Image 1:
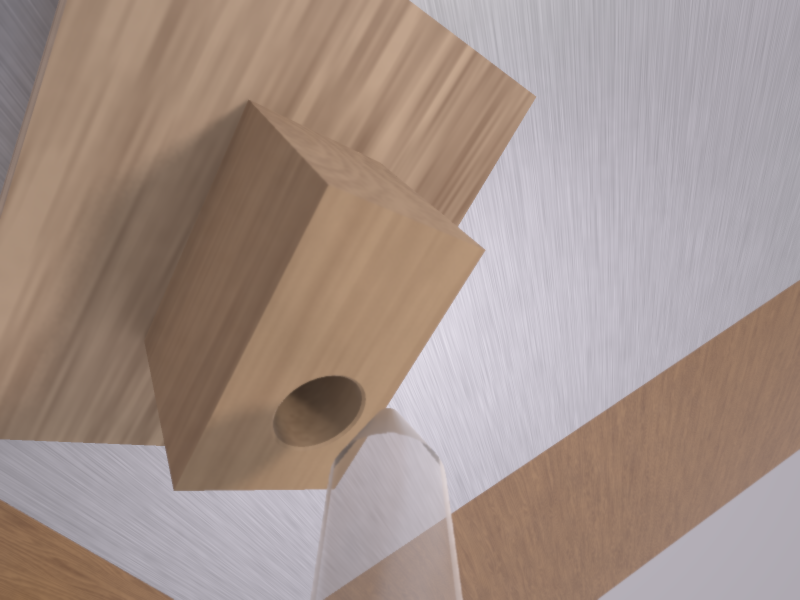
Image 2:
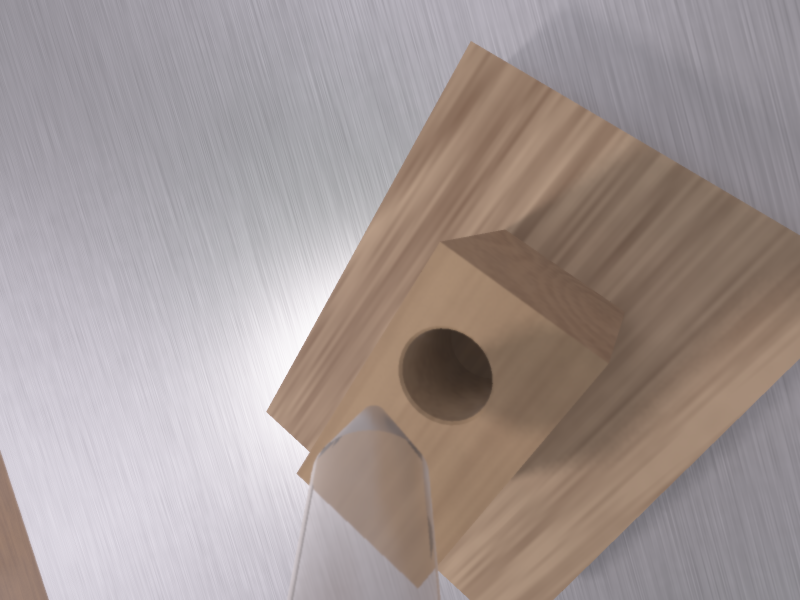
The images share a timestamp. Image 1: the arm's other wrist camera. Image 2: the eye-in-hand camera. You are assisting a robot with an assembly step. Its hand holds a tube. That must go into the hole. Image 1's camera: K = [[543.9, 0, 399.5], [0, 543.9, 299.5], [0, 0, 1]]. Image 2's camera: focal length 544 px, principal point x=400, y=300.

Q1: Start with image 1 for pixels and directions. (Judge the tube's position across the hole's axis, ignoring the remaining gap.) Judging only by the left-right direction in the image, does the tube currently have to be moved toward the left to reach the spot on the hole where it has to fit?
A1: Yes
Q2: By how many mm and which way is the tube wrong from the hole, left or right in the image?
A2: 16.4 mm right
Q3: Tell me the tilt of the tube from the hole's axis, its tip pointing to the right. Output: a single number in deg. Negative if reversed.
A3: 20
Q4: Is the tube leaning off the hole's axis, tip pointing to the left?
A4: no
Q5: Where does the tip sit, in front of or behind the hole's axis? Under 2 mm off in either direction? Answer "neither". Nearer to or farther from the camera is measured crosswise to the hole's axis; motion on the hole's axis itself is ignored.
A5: in front
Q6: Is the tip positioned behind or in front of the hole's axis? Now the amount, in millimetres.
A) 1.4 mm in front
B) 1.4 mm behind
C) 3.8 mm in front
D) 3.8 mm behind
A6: C
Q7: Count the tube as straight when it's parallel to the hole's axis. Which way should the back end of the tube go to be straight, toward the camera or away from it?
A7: Away from the camera, by 21°.
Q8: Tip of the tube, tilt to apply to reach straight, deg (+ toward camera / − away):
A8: 21°
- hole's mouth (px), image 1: x=320, y=414
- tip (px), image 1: x=388, y=418
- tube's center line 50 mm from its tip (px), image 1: x=386, y=570
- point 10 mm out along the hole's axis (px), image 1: x=332, y=438
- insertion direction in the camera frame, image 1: [-0.45, -0.53, 0.71]
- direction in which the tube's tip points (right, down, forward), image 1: [-0.01, -0.40, 0.92]
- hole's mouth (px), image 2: x=444, y=376
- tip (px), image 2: x=373, y=415
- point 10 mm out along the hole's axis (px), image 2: x=432, y=386
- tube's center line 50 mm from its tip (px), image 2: x=366, y=567
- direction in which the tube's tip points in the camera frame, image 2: [-0.01, -0.40, 0.92]
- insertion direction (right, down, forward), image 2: [0.43, -0.16, 0.89]
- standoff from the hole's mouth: 17.2 mm
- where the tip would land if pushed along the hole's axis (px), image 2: x=399, y=396
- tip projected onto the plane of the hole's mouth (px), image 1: x=363, y=379
